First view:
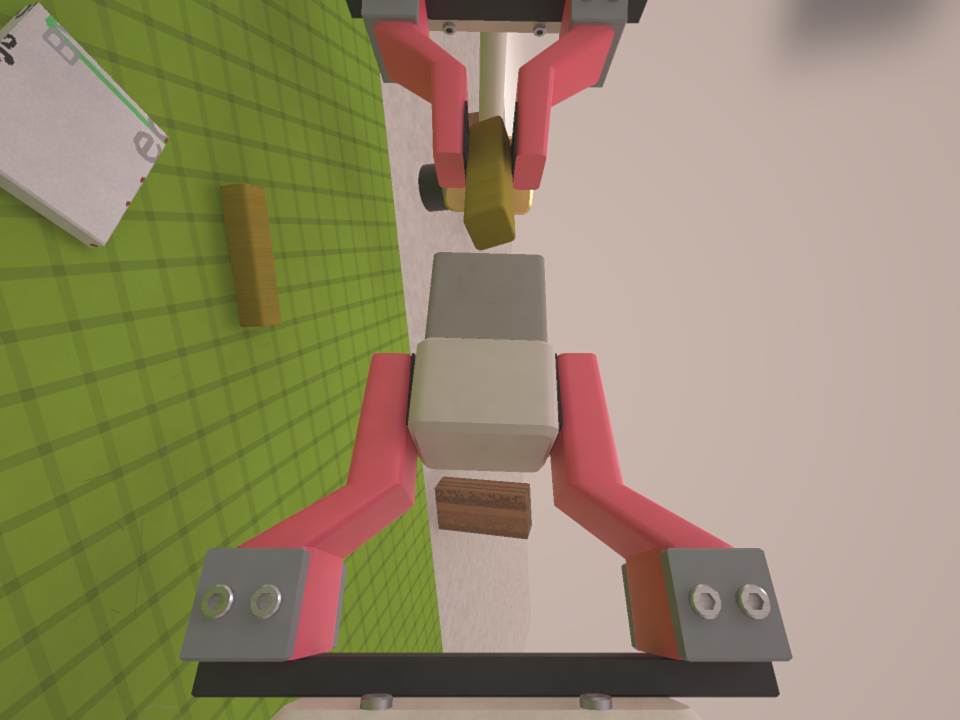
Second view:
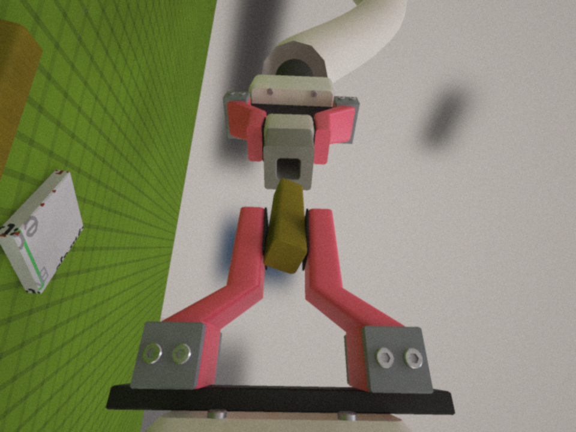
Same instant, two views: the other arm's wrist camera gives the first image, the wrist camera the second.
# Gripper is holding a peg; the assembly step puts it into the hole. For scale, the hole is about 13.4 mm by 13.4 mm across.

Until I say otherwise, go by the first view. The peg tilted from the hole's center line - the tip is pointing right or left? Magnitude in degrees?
1° right
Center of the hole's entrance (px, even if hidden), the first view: (488,287)
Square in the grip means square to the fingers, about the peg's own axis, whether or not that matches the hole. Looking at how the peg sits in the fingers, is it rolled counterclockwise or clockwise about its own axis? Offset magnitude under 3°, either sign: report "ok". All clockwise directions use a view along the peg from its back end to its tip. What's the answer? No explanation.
Clockwise
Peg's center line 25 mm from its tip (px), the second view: (286,214)
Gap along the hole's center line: 0.0184 m
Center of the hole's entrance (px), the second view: (288,169)
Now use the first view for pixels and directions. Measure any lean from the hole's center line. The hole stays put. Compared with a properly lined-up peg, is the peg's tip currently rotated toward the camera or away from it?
The tip is rotated 10° toward the camera.
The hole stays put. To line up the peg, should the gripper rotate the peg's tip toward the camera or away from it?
Rotate the tip 10° away from the camera.
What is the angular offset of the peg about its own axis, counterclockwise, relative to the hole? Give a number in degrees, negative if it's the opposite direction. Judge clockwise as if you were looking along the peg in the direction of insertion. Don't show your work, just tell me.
-21
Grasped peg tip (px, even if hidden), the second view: (288,191)
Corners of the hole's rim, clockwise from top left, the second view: (276,158), (300,158), (299,179), (276,179)
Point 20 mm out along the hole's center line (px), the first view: (489,232)
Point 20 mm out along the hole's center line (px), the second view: (288,188)
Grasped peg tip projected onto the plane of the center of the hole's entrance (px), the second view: (288,173)
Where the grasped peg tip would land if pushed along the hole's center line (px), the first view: (488,281)
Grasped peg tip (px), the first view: (489,230)
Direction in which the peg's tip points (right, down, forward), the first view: [-0.01, 0.78, -0.63]
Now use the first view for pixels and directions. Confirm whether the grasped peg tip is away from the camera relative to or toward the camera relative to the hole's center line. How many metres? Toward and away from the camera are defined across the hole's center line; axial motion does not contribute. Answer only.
0.0028 m toward
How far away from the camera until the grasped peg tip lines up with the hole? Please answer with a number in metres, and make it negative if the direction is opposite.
+0.0028
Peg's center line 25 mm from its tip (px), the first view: (490,182)
